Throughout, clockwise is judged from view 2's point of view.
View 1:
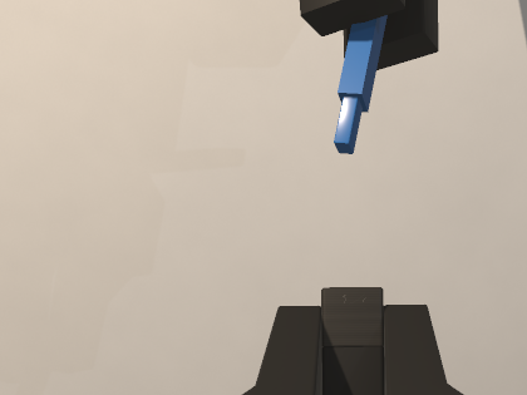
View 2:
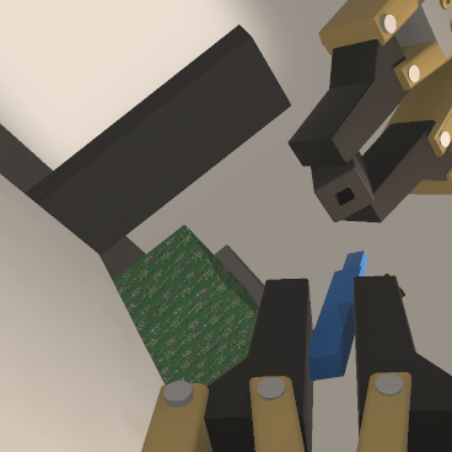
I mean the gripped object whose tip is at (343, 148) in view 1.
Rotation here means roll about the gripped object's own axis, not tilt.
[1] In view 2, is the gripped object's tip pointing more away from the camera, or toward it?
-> away
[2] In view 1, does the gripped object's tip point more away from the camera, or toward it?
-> toward
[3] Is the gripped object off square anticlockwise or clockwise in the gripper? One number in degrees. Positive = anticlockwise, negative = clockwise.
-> +15
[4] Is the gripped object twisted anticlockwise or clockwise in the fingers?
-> anticlockwise
